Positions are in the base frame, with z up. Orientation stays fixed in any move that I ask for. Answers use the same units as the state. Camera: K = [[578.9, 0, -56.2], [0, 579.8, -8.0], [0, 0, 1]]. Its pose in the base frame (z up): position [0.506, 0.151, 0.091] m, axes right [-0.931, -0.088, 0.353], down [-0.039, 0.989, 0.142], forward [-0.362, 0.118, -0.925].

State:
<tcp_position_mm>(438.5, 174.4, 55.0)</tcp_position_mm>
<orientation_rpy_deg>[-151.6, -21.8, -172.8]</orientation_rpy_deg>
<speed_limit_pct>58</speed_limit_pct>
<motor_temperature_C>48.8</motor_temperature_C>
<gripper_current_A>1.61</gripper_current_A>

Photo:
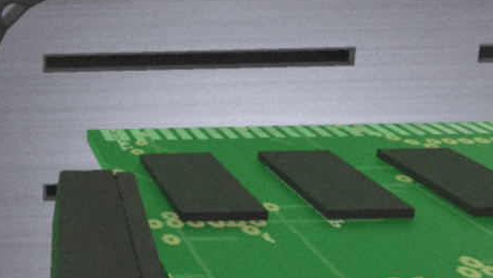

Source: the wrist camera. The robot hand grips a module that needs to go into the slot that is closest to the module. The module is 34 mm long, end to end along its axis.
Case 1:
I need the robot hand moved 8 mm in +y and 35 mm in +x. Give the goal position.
(473.5, 182.4, 55.0)
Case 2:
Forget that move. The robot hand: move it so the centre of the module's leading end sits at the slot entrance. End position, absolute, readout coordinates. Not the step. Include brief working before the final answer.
Now at (438.5, 174.4, 55.0)
Move by (-13.0, -1.6, -32.0)
x: 438.5 - 13.0 = 425.5
y: 174.4 - 1.6 = 172.8
z: 55.0 - 32.0 = 23.0
Answer: (425.5, 172.8, 23.0)
